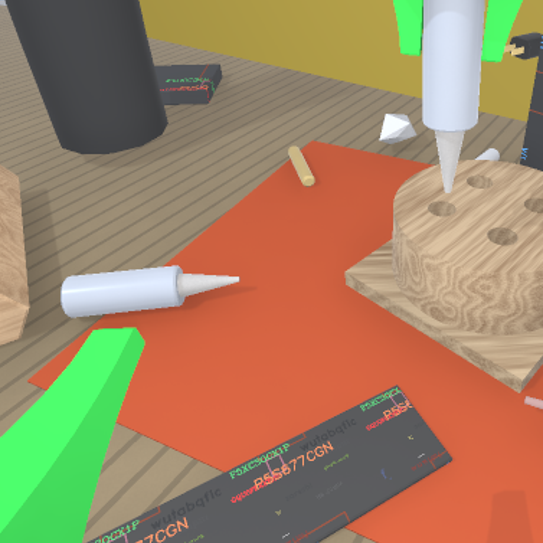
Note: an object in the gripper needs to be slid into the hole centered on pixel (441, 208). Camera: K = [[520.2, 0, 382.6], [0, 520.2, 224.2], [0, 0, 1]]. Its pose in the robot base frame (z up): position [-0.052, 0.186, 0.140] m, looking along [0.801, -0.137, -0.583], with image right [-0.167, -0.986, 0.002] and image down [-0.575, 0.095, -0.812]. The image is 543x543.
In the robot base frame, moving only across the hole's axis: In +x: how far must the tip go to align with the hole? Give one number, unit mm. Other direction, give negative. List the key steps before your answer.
Move right ≈ -1.9 mm, along [-0.30, -0.95, 0.00]
Move away from the camera ≈ 32.4 mm, along [0.95, -0.30, 0.00]
x: -1.9 × -0.3 + 32.4 × 0.95 = 31.4 mm
Answer: +31.4
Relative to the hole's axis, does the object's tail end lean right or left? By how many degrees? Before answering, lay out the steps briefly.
Tip at (447, 191)
50 mm back along its center line: (451, 62)
If it were straight, that would be at (458, 65)
The difference has a component of 7.3 px left
At about 2.96 px/mm, that's 7.3 / 2.96 = 2.5 mm
Its tail end leans asin(2.5 / 50) = 3° that way, so its tip points right
Answer: left, 3°
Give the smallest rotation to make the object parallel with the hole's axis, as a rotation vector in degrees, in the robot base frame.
[2, -4, 0]
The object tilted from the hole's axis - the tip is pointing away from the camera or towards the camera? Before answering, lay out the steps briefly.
If it were straight, the object would be seen about 58° from end-on
It's seen about 62° from end-on
Its tail end leans 62 - 58 = 4° away from the camera, so its tip points towards the camera
Answer: towards
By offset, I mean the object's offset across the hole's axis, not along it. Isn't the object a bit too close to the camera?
Yes
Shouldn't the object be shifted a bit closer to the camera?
No
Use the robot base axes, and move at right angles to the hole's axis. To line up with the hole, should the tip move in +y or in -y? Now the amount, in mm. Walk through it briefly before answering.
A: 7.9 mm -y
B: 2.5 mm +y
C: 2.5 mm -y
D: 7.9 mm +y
Move right ≈ -1.9 mm, along [-0.30, -0.95, 0.00]
Move away from the camera ≈ 32.4 mm, along [0.95, -0.30, 0.00]
y: -1.9 × -0.95 + 32.4 × -0.3 = -7.9 mm
Answer: A
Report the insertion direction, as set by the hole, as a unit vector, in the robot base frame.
[0.00, 0.00, -1.00]
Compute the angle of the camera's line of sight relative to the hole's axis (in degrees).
56°
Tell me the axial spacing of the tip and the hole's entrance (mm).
29.8 mm
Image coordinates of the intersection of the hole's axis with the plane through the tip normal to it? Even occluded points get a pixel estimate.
(446, 152)
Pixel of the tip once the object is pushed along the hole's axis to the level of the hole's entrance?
(442, 250)
